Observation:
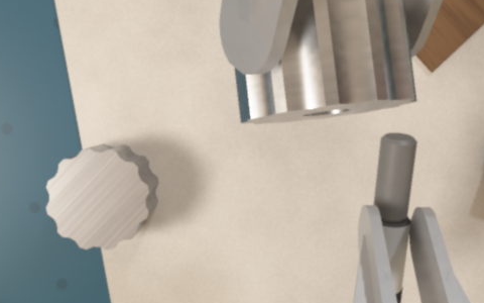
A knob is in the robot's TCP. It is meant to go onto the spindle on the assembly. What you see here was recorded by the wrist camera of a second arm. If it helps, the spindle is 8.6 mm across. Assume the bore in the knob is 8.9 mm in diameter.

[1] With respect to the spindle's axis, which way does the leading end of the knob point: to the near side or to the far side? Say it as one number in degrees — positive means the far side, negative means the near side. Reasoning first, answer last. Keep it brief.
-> If it were straight, the knob would be seen about 77° from end-on
It's seen about 94° from end-on
Its tail end leans 94 - 77 = 17° to the far side, so its leading end points to the near side
Answer: -17
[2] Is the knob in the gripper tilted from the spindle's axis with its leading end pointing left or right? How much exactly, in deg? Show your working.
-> Leading end at [327, 112]
10 mm back along its center line: [320, 56]
If it were straight, that would be at [332, 55]
The difference has a component of 12.6 px left
At about 5.78 px/mm, that's 12.6 / 5.78 = 2.2 mm
Its tail end leans asin(2.2 / 10) = 13° that way, so its leading end points right
Answer: Right, 13 degrees
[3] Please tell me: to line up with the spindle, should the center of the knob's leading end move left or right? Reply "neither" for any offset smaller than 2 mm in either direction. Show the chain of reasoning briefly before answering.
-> Leading end at [327, 112], spindle at [399, 136]
Gap along the axis ≈ 13.1 mm
Pushed straight on, it lands at [322, 182]
Its miss has a component of 70.8 px left
Scale that way ≈ 4.8 px/mm
Offset = 70.8 / 4.8 = 14.8 mm
Answer: Right
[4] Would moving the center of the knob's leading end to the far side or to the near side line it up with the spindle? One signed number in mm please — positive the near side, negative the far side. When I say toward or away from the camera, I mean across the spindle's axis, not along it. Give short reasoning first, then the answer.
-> Leading end at [327, 112], spindle at [399, 136]
Gap along the axis ≈ 13.1 mm
Pushed straight on, it lands at [322, 182]
Its miss has a component of 52.8 px to the near side
Scale that way ≈ 1.43 px/mm
Offset = 52.8 / 1.43 = 36.9 mm
Answer: -36.9
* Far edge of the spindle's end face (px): [398, 132]
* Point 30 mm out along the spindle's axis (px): [414, 8]
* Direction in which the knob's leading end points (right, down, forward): [0.12, 0.99, -0.02]
